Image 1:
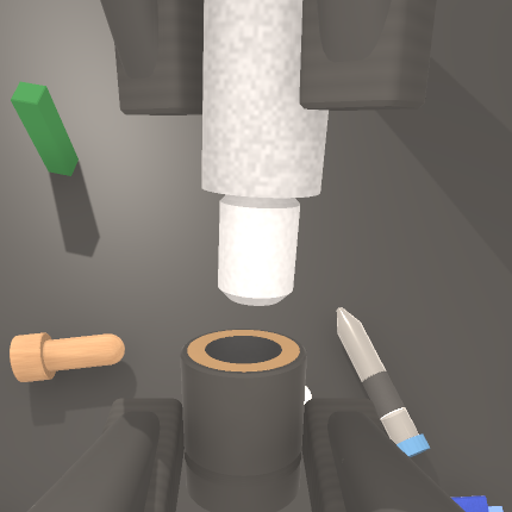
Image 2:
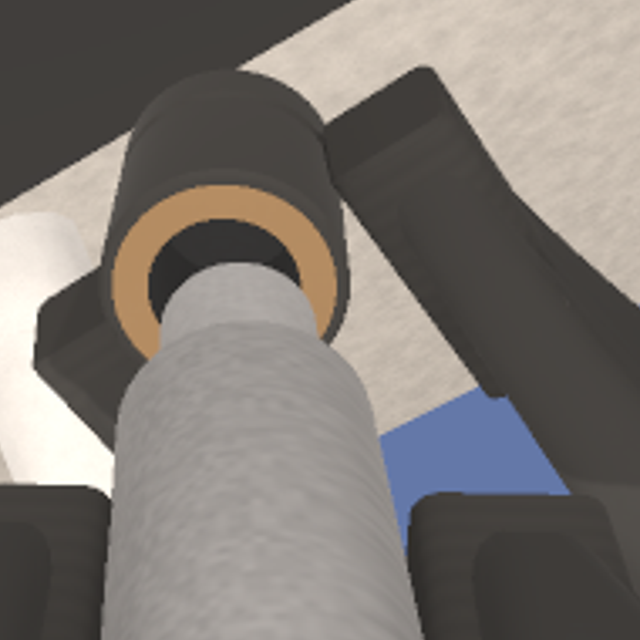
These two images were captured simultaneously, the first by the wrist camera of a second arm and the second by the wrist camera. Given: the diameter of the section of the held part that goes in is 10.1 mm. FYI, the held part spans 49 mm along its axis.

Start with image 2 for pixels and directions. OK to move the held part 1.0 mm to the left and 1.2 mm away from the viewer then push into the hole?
No. Swing the held part's back end 3 deg to the left, pivoting on its tip. Then make that move, and slide it straight in.
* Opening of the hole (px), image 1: [243, 348]
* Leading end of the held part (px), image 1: [254, 297]
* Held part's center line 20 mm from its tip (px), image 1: [263, 137]
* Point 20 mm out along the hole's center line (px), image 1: [244, 200]
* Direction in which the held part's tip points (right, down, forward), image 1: [-0.04, 0.91, 0.41]
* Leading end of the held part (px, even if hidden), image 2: [237, 322]
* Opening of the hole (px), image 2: [224, 289]
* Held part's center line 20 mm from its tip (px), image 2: [250, 494]
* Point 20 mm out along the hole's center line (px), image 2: [215, 439]
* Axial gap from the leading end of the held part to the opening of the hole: 7.3 mm
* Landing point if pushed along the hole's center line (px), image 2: [239, 274]
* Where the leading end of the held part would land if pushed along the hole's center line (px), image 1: [254, 347]

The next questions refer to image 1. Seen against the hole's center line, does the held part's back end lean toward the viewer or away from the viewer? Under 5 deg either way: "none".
none

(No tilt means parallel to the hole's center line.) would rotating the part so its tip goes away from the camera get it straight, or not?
no
